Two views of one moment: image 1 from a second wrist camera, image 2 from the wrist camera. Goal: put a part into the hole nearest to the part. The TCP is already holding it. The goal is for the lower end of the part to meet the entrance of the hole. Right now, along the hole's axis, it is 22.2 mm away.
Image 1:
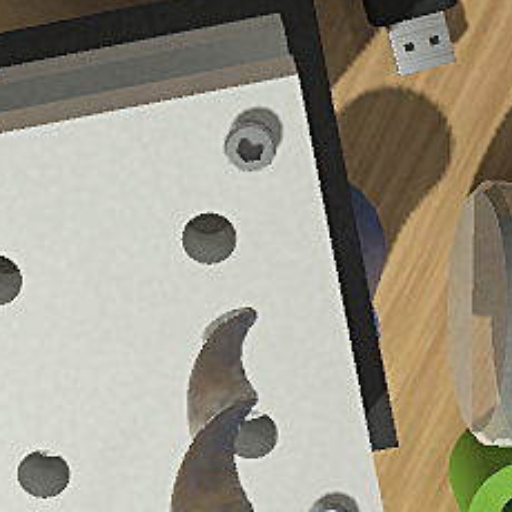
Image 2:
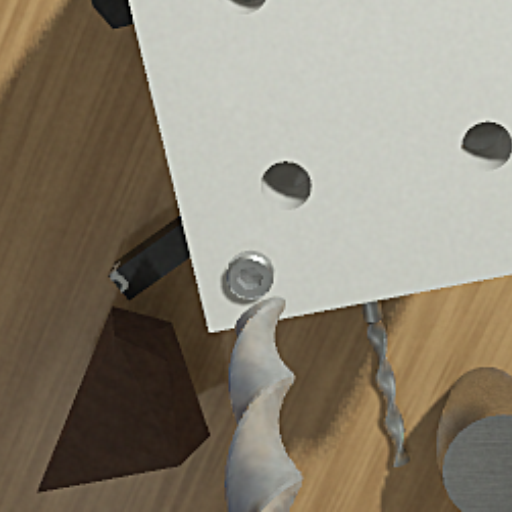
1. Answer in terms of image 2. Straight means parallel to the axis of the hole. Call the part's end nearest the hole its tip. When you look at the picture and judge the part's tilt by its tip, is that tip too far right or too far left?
The tip is too far left.
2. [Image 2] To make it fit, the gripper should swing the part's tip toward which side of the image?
Right
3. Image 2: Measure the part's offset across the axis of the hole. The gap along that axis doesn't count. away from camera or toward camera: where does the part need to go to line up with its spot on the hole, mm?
toward camera, 3.0 mm
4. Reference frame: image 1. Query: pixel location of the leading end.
x=229, y=326
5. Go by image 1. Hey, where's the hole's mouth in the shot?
x=209, y=238
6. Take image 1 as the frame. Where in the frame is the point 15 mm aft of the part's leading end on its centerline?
x=218, y=443
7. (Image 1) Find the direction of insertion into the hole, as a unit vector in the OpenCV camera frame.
[-0.01, -0.18, 0.98]
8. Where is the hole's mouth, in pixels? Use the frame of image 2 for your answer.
x=286, y=185
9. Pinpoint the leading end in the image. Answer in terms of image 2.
x=260, y=315
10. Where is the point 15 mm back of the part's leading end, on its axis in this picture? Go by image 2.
x=262, y=420
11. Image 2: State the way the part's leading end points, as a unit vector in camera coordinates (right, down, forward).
[-0.08, -0.19, 0.98]
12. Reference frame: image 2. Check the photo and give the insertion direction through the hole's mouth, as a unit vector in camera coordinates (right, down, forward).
[-0.01, -0.18, 0.98]
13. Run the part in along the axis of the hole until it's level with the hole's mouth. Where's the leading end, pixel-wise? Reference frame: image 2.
x=274, y=213
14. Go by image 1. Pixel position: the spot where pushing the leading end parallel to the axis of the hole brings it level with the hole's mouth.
x=222, y=209
